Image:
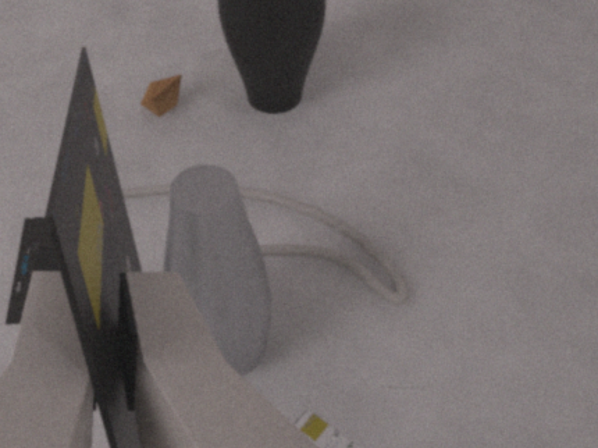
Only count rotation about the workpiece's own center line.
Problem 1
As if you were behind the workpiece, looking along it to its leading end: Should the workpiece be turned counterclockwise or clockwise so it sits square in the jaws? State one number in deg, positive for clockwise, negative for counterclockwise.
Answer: 15
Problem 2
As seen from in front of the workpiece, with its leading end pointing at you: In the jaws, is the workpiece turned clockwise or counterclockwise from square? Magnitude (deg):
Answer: 15° clockwise
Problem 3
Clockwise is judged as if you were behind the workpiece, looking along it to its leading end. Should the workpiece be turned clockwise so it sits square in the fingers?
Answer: Yes
